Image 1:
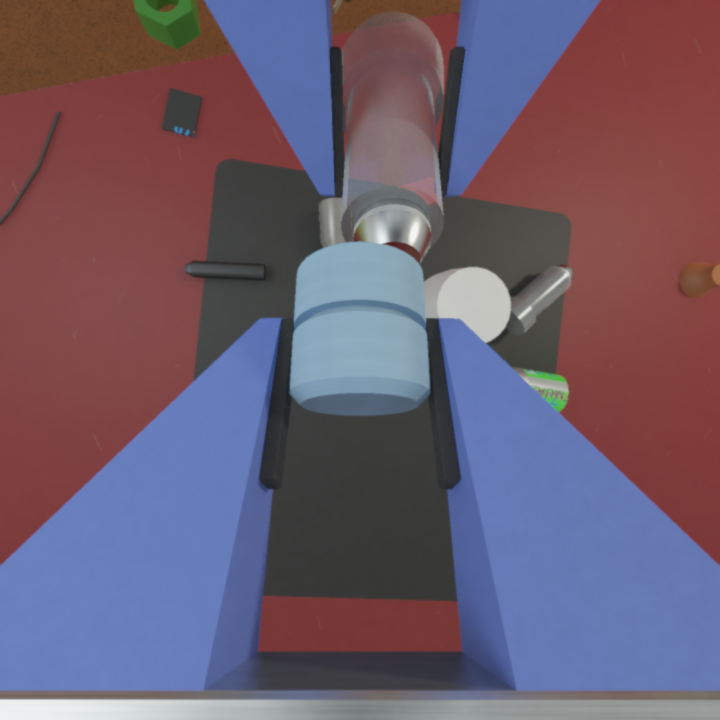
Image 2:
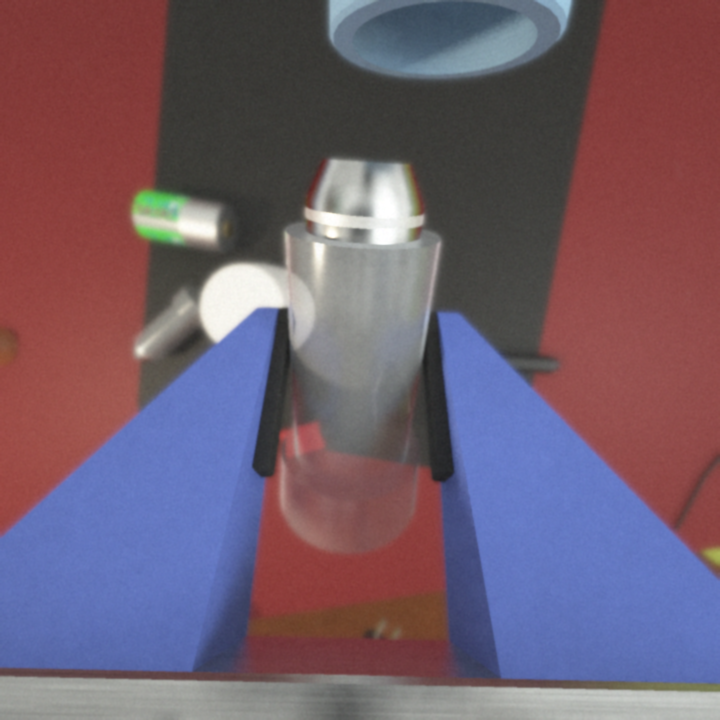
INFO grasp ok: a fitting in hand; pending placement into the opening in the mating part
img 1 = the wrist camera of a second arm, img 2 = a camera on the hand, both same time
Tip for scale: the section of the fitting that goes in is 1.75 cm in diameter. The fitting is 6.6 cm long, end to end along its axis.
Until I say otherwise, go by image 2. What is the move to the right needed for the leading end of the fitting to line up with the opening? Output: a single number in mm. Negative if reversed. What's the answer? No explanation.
+7.8
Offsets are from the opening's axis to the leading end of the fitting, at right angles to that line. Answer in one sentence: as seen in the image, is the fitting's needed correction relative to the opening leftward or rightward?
Its needed correction is rightward.
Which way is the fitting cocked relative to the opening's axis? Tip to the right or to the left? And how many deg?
2 degrees right
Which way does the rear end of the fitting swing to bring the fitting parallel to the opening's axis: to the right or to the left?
right
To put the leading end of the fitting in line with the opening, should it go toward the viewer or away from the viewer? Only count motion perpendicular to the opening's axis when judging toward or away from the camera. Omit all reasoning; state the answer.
toward
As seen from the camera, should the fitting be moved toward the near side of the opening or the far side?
near
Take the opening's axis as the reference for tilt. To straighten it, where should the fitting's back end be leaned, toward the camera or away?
It should be leaned toward the camera.
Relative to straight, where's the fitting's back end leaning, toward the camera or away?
It's leaning away from the camera.
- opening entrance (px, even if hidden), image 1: x=359, y=279
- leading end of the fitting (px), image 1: x=392, y=261
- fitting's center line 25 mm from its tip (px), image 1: x=391, y=180
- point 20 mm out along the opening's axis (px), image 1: x=359, y=193
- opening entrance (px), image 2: x=440, y=45
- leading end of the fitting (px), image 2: x=367, y=161
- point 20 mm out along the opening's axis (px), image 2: x=421, y=245
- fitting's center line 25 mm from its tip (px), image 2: x=358, y=325
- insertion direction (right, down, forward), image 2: [0.03, -0.91, -0.41]
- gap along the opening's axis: 10.0 mm
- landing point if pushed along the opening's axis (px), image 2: x=370, y=71
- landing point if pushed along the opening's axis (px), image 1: x=393, y=302
